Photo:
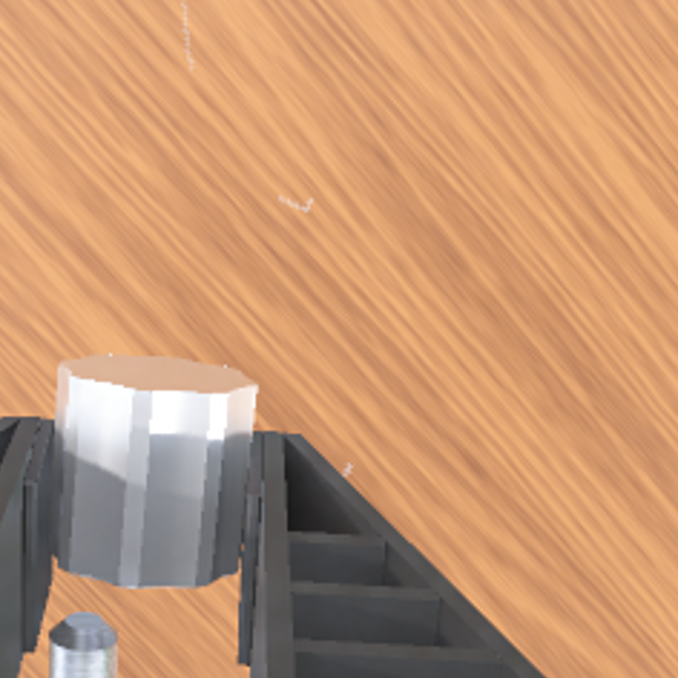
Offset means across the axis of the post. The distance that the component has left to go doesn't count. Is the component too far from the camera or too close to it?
Too far from the camera, by 5.9 mm.
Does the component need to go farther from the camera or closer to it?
Closer to the camera, by 5.9 mm.
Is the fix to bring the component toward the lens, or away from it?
Toward the lens, 5.9 mm.
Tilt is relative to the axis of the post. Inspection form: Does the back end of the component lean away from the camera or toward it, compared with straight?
The back end leans 9° away from the camera.
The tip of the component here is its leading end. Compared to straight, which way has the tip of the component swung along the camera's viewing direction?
Toward the camera
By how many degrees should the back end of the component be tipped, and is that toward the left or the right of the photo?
2°, toward the left.
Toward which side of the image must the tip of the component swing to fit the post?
Right
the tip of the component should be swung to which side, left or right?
right
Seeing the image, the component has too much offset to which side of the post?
The right
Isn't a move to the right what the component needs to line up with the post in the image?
No
